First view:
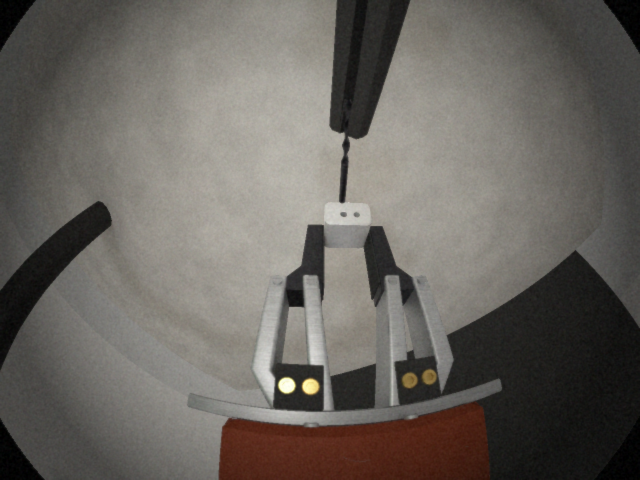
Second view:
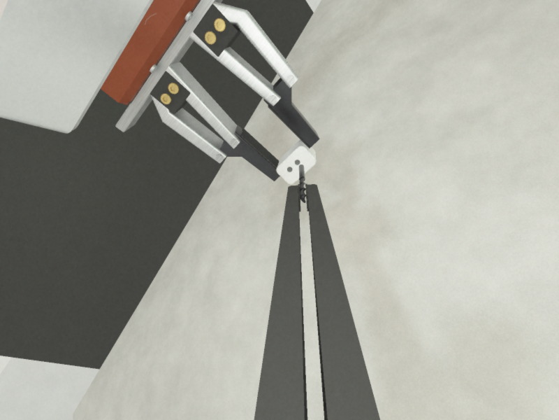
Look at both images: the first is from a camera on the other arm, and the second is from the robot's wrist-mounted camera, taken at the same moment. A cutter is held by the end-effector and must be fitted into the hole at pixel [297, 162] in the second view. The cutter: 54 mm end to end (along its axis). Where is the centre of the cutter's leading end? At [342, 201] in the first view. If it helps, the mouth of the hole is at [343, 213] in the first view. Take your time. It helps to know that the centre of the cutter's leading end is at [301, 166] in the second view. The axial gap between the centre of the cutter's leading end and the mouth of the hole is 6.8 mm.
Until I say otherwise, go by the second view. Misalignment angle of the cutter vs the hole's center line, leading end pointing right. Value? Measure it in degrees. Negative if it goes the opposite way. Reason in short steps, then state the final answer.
Leading end at [301, 166]
50 mm back along its center line: [303, 196]
If it were straight, that would be at [298, 197]
The difference has a component of 4.4 px right
At about 2.13 px/mm, that's 4.4 / 2.13 = 2.1 mm
Its back end leans asin(2.1 / 50) = 2° that way, so its leading end points left
=> -2
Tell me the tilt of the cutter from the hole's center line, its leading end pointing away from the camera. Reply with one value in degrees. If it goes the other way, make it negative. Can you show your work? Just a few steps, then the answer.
If it were straight, the cutter would be seen about 17° from end-on
It's seen about 16° from end-on
Its back end leans 17 - 16 = 1° toward the camera, so its leading end points away from the camera
=> 1
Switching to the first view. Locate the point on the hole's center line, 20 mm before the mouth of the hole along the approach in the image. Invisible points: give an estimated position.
[348, 185]
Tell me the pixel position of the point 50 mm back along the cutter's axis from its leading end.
[348, 108]
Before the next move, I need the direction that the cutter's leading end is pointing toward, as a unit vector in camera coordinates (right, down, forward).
[0.02, 0.60, 0.80]
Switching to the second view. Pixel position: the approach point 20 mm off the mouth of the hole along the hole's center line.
[296, 171]
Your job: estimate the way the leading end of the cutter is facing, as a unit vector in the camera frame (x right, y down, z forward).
[0.05, -0.43, 0.90]
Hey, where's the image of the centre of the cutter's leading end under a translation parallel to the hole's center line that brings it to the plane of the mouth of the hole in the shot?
[301, 163]
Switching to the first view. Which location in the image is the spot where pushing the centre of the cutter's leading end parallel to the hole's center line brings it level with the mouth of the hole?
[340, 210]
